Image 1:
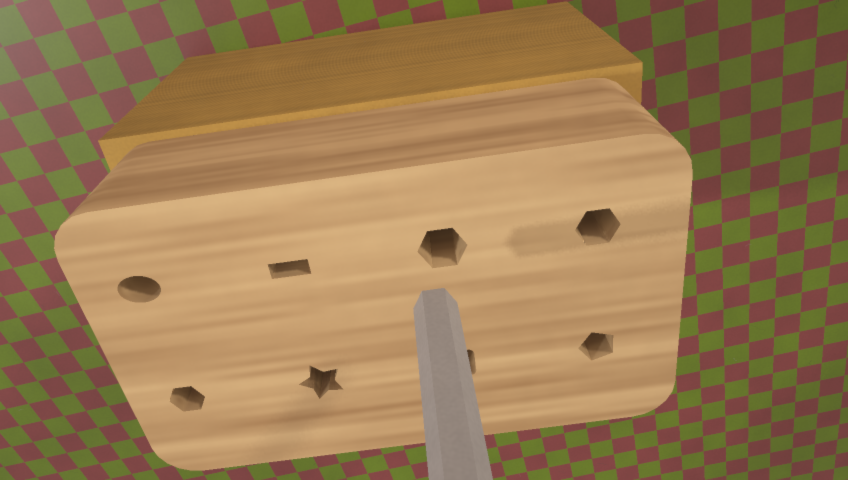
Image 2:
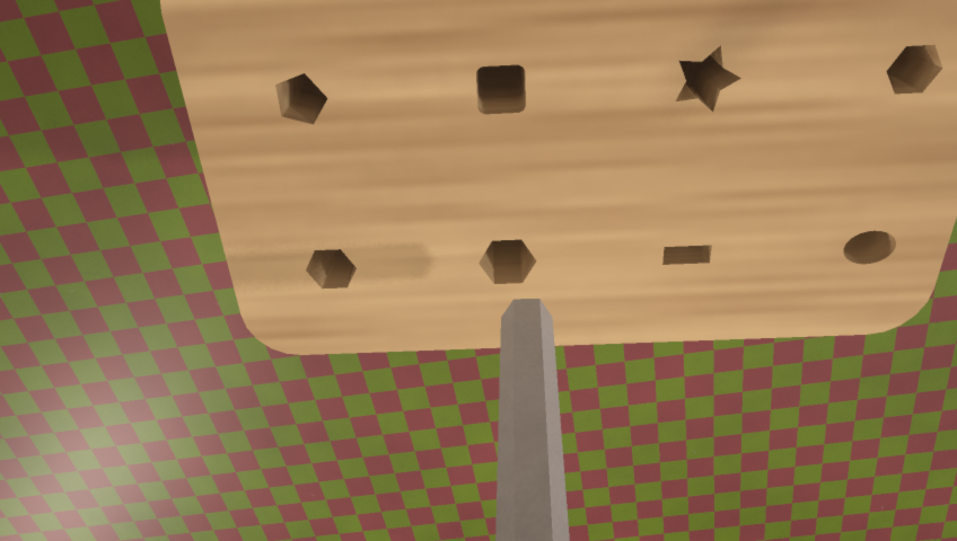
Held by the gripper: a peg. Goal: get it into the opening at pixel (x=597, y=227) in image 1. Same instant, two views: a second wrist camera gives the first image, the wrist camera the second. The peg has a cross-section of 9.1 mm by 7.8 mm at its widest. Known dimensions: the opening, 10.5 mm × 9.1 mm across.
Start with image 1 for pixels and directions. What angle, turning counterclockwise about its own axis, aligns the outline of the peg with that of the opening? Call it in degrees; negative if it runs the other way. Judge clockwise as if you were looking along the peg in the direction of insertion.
1
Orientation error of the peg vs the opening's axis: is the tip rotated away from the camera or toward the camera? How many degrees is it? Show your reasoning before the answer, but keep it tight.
If it were straight, the peg would be seen about 36° from end-on
It's seen about 34° from end-on
Its tail end leans 36 - 34 = 2° toward the camera, so its tip points away from the camera
Answer: 2° away
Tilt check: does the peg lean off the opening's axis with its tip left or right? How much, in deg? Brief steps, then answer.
Tip at [435, 305]
30 mm back along its center line: [450, 408]
If it were straight, that would be at [445, 414]
The difference has a component of 7.0 px right
At about 6.06 px/mm, that's 7.0 / 6.06 = 1.2 mm
Its tail end leans asin(1.2 / 30) = 2° that way, so its tip points left
Answer: 2° left
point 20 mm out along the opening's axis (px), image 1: [624, 275]
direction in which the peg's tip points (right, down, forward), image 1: [-0.07, -0.47, 0.88]
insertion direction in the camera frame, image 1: [-0.04, -0.50, 0.86]
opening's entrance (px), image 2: [331, 269]
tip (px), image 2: [526, 317]
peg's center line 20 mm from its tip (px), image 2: [528, 394]
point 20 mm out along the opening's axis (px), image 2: [310, 325]
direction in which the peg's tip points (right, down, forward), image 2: [0.04, -0.54, 0.84]
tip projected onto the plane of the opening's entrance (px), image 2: [521, 258]
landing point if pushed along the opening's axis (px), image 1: [430, 252]
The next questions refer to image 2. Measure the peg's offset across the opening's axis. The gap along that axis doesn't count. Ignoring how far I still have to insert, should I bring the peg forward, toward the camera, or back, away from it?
I should bring it back.
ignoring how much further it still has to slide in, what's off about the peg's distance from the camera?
it's too close
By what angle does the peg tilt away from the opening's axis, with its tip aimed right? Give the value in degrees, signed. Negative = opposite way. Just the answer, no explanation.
1
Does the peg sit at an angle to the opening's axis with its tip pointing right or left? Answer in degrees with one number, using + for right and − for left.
1
